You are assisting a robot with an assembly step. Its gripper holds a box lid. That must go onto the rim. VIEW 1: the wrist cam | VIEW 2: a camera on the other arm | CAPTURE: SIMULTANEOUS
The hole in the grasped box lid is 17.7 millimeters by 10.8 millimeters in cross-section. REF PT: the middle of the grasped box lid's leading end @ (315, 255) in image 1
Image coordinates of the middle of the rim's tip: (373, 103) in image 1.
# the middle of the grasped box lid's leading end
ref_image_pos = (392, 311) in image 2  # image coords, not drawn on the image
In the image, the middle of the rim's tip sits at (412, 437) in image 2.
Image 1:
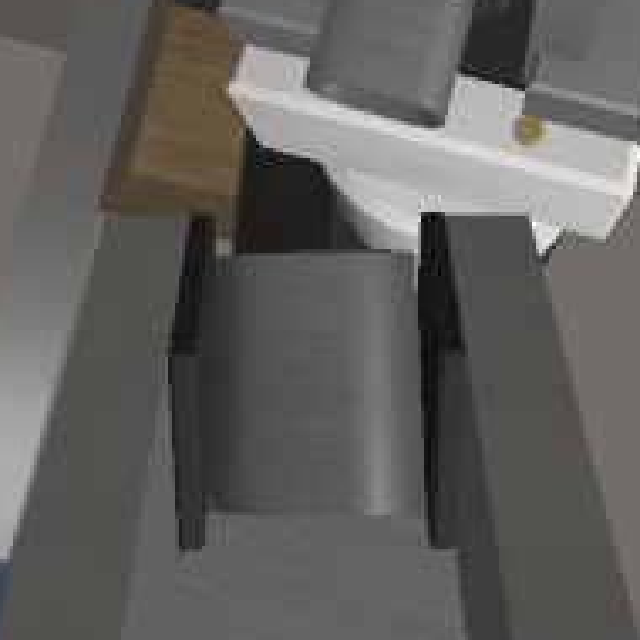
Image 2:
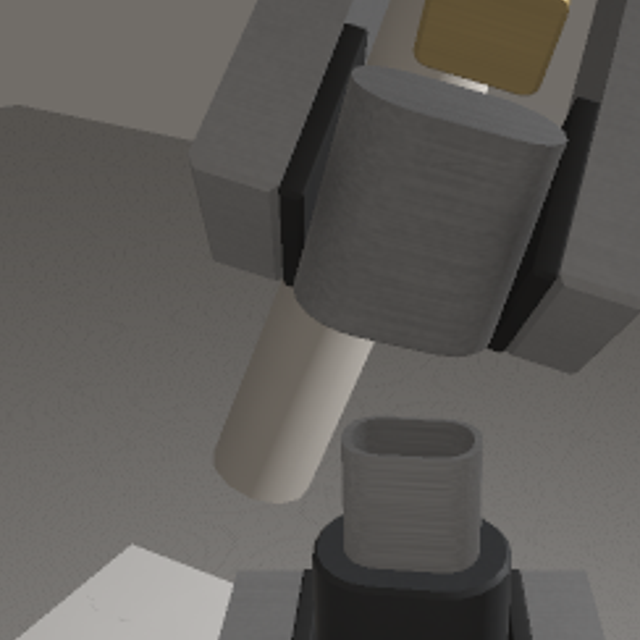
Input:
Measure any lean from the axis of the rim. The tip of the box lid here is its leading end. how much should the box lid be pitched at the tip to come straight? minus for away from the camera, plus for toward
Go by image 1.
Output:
-4°
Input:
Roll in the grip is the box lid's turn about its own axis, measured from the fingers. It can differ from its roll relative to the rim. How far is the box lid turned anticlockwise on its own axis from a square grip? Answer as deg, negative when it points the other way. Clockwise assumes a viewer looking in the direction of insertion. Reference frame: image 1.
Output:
12
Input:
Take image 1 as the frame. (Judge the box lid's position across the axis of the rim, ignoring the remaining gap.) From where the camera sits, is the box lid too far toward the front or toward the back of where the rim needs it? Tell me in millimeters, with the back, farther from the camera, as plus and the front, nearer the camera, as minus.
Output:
+3.2 mm
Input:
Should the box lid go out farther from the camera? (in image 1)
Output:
No
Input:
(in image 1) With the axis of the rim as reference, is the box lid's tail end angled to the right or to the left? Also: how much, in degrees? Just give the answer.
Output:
Right, 17°
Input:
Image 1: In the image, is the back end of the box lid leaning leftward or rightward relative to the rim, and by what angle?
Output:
Rightward, 17°
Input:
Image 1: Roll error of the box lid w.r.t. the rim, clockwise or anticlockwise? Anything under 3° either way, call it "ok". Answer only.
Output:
Anticlockwise
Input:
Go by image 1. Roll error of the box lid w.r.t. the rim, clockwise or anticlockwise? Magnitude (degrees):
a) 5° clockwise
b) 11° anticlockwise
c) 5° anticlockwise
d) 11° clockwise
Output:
b
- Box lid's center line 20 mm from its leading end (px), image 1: (317, 468)
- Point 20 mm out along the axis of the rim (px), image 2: (412, 272)
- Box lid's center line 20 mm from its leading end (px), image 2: (450, 135)
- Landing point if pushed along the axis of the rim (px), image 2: (393, 450)
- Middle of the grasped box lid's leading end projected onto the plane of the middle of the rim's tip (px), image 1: (357, 105)
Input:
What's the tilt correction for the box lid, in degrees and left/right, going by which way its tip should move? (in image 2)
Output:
17° right
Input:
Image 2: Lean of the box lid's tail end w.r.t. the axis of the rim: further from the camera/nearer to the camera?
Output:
Nearer
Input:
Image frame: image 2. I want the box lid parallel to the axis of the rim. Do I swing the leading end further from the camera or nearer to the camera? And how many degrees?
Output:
Nearer, 6°
